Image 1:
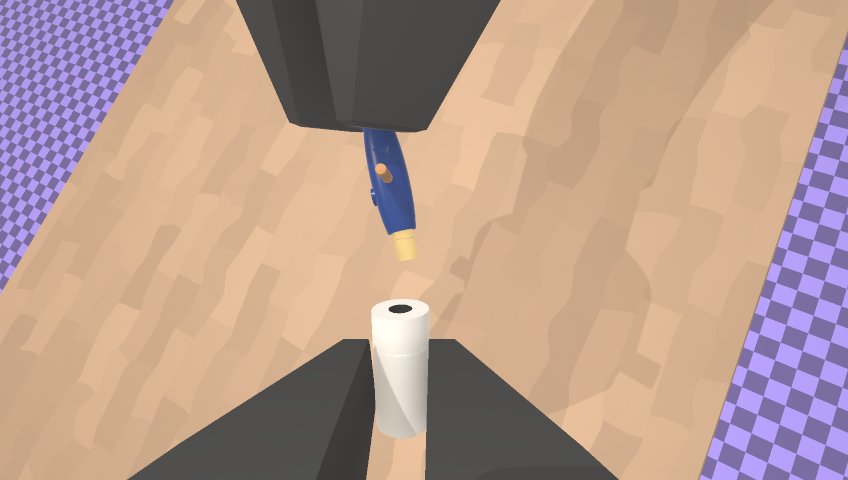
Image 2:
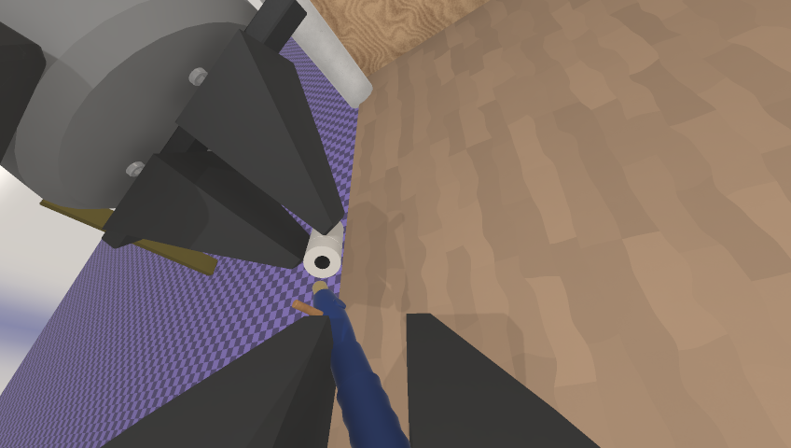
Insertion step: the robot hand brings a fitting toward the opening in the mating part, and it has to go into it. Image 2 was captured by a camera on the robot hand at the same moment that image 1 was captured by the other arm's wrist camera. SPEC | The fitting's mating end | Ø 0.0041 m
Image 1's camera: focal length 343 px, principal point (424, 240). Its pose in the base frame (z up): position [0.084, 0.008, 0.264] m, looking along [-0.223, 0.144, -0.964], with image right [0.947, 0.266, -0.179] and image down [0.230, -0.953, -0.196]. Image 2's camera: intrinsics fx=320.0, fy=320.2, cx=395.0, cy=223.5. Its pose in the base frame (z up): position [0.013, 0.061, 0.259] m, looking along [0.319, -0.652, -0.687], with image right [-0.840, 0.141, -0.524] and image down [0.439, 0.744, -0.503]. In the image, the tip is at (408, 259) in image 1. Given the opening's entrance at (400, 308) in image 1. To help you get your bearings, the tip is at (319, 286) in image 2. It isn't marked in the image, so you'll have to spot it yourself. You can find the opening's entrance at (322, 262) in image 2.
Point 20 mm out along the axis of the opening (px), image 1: (397, 205)
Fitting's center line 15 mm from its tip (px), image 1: (391, 184)
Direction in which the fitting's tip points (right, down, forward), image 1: [0.23, 0.97, -0.04]
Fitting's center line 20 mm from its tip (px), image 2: (337, 332)
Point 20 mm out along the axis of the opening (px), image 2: (314, 304)
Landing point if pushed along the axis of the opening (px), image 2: (322, 268)
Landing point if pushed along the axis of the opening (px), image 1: (409, 305)

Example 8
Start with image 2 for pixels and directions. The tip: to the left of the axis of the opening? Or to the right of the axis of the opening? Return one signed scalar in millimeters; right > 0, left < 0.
0.4

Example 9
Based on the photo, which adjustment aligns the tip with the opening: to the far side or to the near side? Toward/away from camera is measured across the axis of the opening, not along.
Near side

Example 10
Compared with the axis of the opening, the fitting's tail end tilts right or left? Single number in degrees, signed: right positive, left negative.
16

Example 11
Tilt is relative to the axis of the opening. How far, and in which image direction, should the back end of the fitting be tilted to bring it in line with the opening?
16° to the left

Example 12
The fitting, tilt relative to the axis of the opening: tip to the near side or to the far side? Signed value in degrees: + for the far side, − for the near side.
5

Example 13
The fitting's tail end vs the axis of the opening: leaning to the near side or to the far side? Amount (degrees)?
5° to the near side

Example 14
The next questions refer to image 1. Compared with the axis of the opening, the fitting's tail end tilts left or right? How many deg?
11° left
